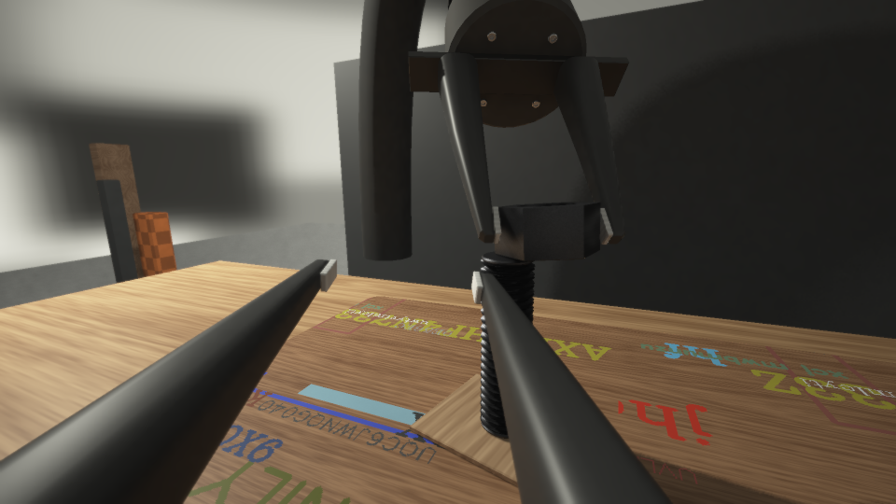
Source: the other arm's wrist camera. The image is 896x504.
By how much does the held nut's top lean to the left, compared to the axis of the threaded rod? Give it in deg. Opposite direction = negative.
3
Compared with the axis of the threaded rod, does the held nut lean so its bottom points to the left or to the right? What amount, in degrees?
right, 3°
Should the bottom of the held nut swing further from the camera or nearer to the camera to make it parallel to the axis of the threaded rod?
further
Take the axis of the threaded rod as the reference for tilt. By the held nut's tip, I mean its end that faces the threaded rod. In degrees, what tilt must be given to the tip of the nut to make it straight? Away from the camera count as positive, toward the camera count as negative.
+2°
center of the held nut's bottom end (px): [546, 252]
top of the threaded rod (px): [507, 255]
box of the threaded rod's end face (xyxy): [483, 250, 533, 261]
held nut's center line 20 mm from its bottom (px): [546, 205]
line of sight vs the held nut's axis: 80°
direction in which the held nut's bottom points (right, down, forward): [0.06, 0.99, 0.16]
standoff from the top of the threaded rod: 1 mm
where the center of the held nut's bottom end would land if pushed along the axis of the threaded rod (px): [546, 255]
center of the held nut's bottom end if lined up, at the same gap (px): [508, 252]
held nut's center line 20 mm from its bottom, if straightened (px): [548, 205]
